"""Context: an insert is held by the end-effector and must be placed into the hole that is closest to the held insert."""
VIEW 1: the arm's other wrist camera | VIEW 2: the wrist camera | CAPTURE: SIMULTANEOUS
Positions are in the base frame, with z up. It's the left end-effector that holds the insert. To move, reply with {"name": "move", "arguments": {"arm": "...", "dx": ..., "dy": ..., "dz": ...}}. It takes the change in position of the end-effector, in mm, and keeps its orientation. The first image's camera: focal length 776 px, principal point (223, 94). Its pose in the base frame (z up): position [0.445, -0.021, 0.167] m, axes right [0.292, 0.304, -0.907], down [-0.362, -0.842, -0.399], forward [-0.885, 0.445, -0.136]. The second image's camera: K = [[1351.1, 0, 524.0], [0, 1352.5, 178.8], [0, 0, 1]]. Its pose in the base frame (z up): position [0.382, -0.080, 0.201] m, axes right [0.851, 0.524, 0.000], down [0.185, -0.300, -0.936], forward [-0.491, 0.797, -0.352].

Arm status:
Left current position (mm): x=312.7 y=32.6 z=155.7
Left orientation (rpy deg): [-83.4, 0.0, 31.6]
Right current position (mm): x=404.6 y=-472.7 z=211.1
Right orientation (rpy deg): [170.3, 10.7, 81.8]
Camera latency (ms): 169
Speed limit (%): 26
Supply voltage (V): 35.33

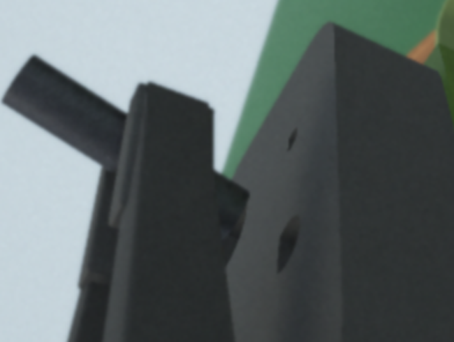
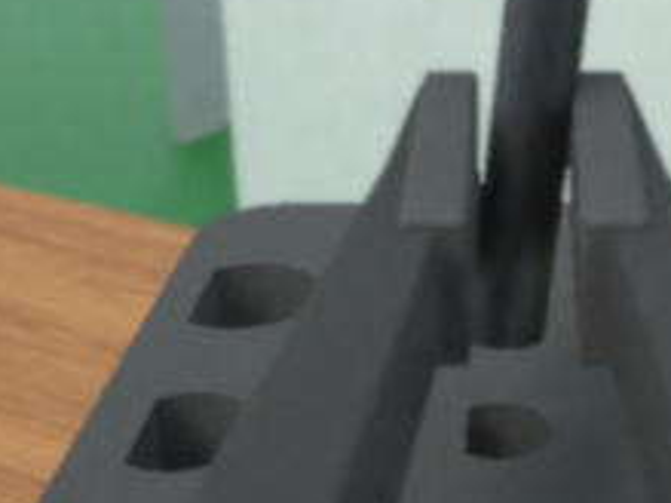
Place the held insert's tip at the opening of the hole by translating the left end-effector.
{"name": "move", "arguments": {"arm": "left", "dx": 1.5, "dy": -1.7, "dz": -10.3}}
